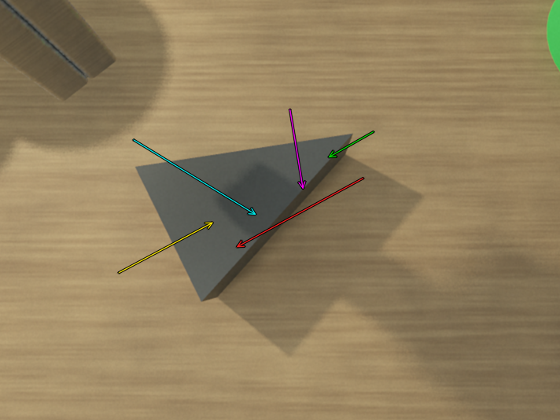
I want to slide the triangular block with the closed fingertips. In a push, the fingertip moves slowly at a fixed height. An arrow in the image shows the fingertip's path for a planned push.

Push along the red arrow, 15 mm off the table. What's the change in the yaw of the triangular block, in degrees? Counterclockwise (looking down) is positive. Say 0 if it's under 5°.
-7
